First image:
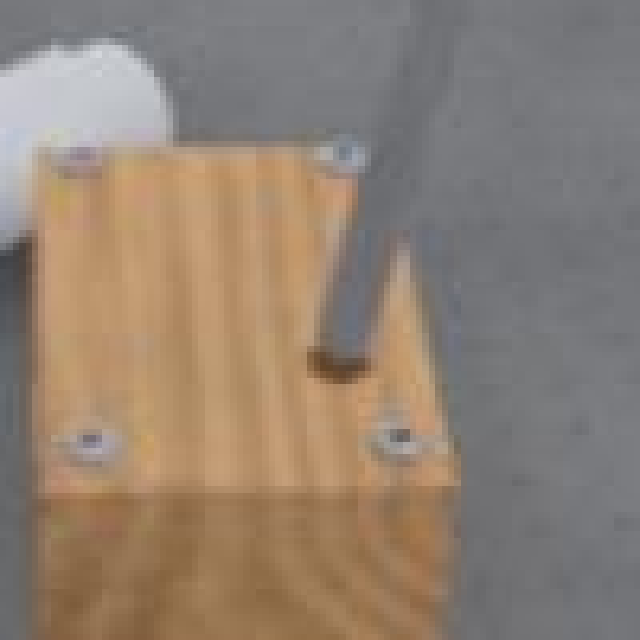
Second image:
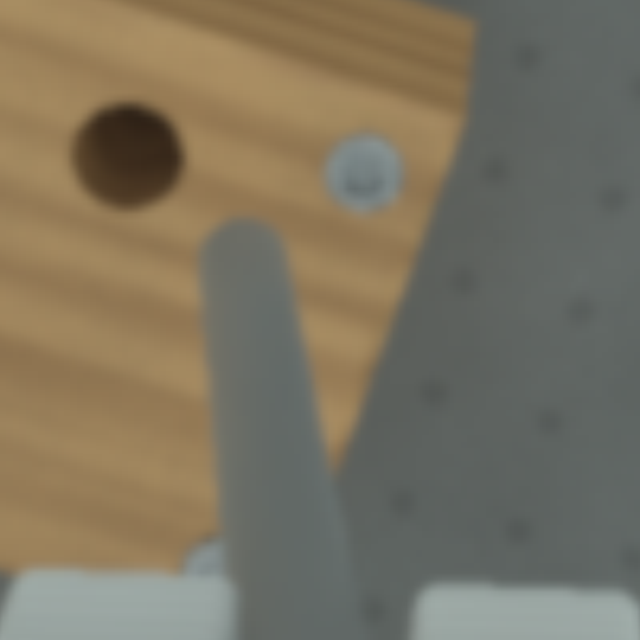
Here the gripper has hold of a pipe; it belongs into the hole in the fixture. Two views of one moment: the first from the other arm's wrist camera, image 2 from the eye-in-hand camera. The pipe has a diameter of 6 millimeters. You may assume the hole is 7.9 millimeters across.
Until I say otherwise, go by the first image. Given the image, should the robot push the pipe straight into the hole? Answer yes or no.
No. Swing the pipe's back end 10 deg left and 3 deg to the far side, pivoting on its tip. Move the pipe 9.8 mm to the far side. Then push it straight in.
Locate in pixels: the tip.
(342, 340)
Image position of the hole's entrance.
(339, 362)
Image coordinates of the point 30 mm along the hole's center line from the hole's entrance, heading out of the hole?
(356, 119)
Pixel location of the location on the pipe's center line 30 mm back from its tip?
(411, 99)
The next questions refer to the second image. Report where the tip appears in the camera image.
(242, 261)
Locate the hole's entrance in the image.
(127, 156)
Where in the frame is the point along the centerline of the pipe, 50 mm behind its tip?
(271, 464)
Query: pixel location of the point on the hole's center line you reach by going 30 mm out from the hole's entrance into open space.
(65, 308)
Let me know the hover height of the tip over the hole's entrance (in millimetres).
9.4 mm
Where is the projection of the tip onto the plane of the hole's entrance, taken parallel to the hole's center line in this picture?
(255, 215)
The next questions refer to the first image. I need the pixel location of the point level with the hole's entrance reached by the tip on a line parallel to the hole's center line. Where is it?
(337, 414)
